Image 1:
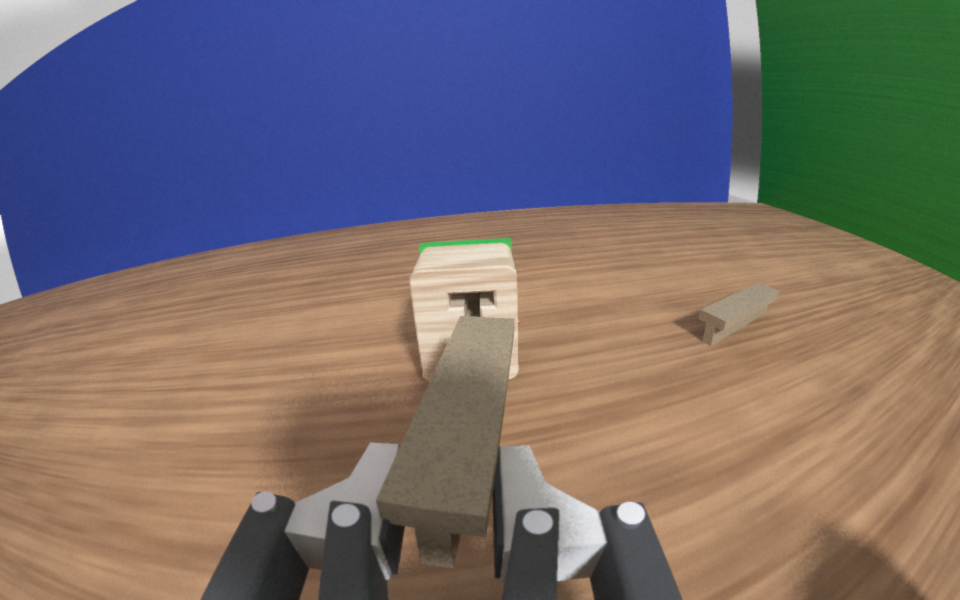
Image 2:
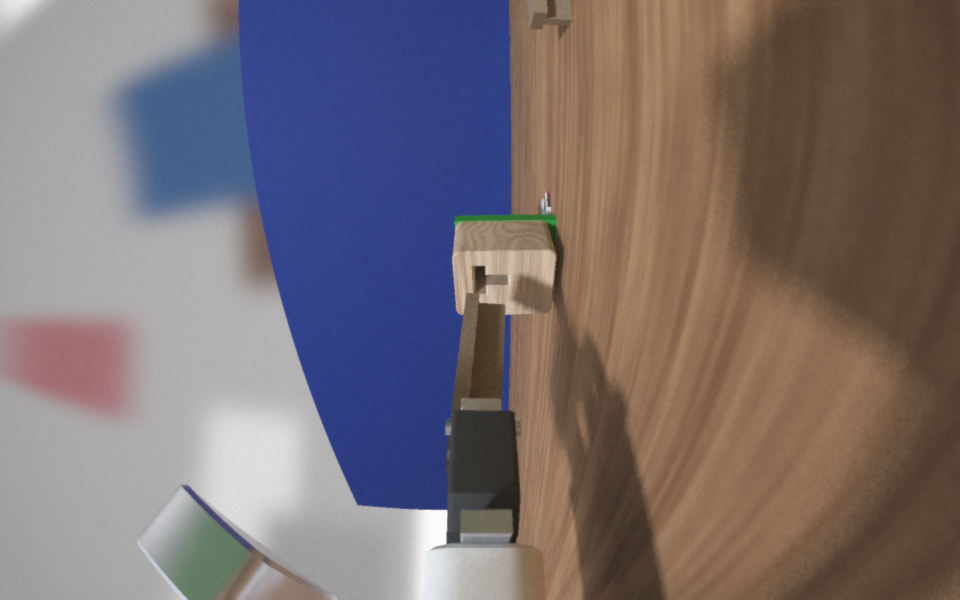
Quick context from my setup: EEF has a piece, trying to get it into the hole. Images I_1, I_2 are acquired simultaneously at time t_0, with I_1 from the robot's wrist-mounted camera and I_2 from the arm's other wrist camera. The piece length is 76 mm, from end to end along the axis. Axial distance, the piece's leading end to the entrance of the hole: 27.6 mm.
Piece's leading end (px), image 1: (487,341)
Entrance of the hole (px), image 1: (472,314)
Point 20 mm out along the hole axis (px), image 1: (471,339)
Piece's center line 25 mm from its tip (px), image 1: (476,382)
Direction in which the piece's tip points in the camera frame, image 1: [0.13, -0.34, 0.93]
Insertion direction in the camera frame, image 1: [0.00, -0.40, 0.91]
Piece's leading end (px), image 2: (485,307)
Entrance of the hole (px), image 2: (491,281)
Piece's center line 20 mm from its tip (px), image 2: (482,343)
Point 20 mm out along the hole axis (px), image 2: (492,306)
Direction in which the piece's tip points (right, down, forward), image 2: [0.07, -0.72, 0.69]
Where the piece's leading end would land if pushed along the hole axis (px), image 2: (485,272)
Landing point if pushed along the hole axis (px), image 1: (485,306)

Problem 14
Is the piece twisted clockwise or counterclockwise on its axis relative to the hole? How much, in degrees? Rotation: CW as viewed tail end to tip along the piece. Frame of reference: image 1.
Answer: 3° clockwise

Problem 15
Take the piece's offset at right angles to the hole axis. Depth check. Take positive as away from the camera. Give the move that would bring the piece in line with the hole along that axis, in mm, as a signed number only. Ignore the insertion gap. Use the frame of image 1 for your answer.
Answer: +3.5

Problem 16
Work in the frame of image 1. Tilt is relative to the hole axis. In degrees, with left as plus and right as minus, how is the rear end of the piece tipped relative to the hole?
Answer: +8°

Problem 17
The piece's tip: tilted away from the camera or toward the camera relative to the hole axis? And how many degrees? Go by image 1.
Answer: 4° away

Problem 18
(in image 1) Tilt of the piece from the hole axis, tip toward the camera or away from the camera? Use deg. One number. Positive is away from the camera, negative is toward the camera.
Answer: 4

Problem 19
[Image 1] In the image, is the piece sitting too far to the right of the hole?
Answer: Yes

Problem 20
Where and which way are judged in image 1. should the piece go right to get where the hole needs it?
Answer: no

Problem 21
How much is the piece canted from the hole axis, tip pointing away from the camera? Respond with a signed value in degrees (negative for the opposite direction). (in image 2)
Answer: -7

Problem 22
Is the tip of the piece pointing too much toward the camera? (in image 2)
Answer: Yes
